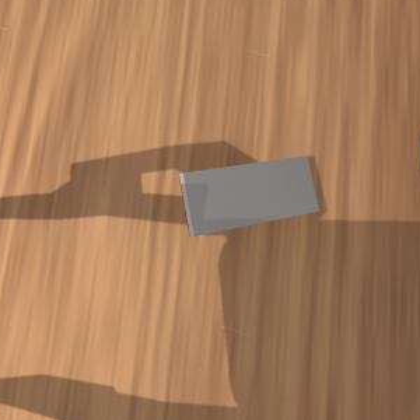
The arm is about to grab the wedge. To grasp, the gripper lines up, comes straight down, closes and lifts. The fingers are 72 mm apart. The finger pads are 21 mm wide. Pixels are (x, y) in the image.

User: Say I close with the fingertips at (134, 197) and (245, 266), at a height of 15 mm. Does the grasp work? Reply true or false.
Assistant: false
